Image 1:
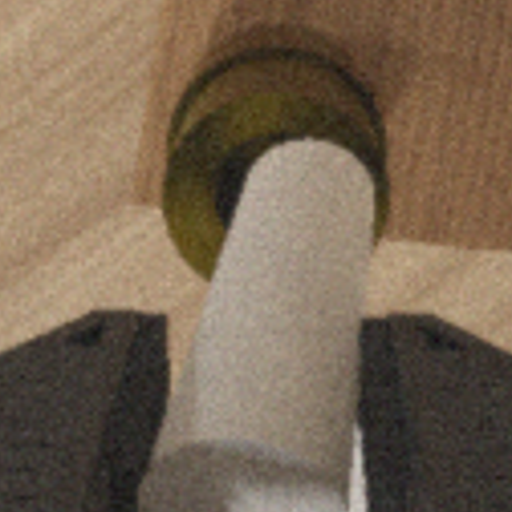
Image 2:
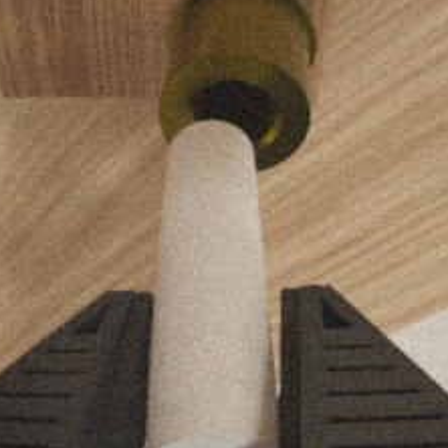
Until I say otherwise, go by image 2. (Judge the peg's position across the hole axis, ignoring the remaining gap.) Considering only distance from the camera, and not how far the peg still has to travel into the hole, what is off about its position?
It is too far from the camera
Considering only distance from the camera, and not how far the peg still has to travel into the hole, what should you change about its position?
Move it closer to the camera
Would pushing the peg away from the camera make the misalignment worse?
Yes
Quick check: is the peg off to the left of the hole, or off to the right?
It's off to the left.
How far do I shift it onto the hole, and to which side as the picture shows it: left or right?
3.4 mm to the right
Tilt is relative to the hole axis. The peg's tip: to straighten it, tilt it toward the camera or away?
Toward, by 9°.
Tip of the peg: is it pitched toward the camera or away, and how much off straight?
Away, 9°
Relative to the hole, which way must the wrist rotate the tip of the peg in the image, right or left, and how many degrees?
Right, 4 degrees
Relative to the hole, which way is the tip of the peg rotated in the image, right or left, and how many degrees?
Left, 4 degrees
